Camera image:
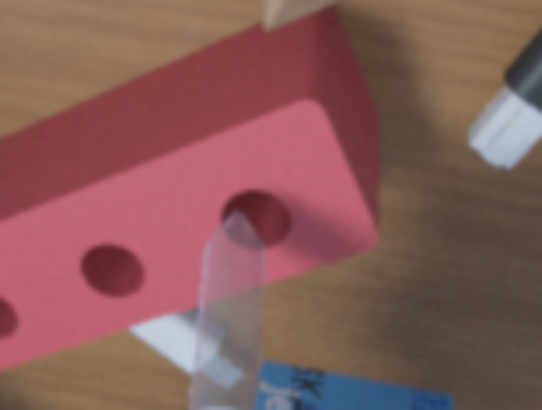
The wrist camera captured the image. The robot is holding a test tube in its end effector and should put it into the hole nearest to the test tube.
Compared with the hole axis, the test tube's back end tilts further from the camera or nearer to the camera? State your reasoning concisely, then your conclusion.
Tip at (237, 218)
30 mm back along its center line: (229, 328)
If it were straight, that would be at (217, 315)
The difference has a component of 10.5 px further from the camera
At about 4.52 px/mm, that's 10.5 / 4.52 = 2.3 mm
Its back end leans asin(2.3 / 30) = 4° that way, so its tip points nearer to the camera
Answer: Further
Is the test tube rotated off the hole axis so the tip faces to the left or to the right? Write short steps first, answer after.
Tip at (237, 218)
30 mm back along its center line: (229, 328)
If it were straight, that would be at (217, 315)
The difference has a component of 14.5 px to the right
At about 5.85 px/mm, that's 14.5 / 5.85 = 2.5 mm
Its back end leans asin(2.5 / 30) = 5° that way, so its tip points to the left
Answer: Left
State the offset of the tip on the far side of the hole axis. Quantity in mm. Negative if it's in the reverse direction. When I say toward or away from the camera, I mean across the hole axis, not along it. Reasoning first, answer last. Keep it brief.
Tip at (237, 218), hole at (255, 220)
Gap along the axis ≈ 6.5 mm
Pushed straight in, it lands at (241, 200)
Its miss has a component of 17.5 px nearer to the camera
Scale that way ≈ 4.31 px/mm
Offset = 17.5 / 4.31 = 4.1 mm
Answer: -4.1
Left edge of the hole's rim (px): (220, 213)
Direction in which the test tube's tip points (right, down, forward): [0.06, -0.76, 0.65]
